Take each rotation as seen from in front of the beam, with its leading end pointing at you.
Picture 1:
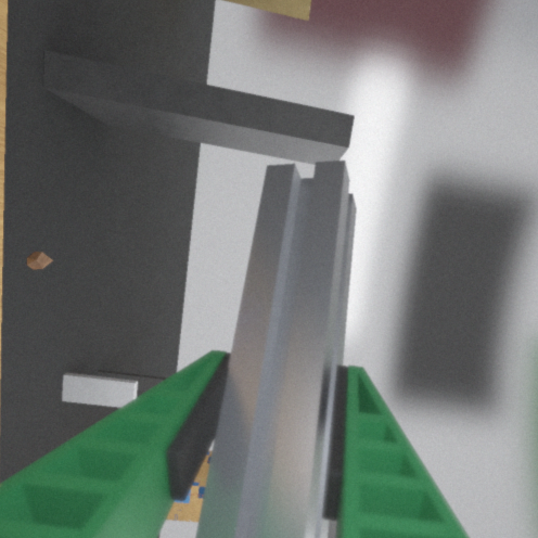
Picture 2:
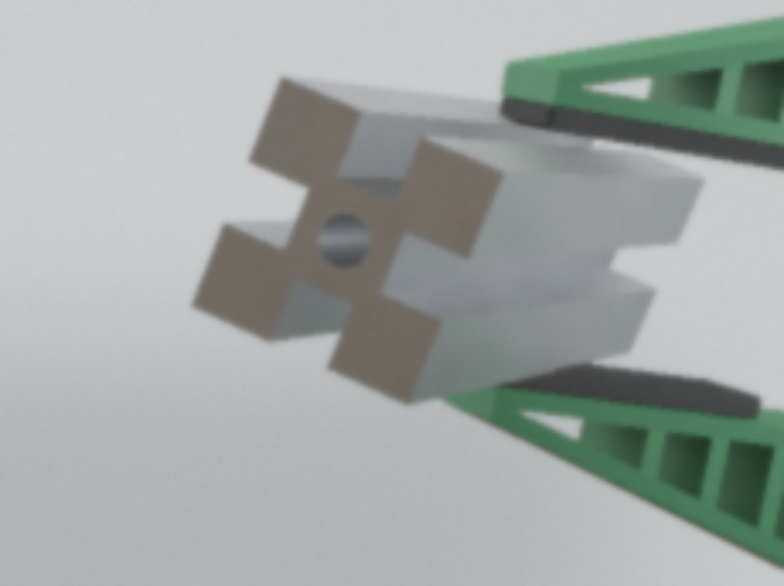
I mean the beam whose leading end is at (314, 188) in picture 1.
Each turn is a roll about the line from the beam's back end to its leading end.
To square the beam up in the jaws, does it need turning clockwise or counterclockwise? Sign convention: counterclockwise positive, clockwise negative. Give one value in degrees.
12
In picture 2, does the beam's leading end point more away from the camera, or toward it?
Toward
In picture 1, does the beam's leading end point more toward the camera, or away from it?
Away
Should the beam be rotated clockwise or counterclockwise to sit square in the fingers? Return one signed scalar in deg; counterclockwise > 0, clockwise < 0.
12
